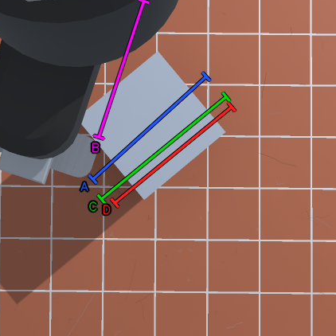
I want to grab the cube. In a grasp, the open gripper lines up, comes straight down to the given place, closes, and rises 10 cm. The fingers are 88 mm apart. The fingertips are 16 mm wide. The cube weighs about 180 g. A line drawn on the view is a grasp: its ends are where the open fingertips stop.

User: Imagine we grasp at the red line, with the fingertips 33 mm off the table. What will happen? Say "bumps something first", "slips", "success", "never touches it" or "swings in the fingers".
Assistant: success
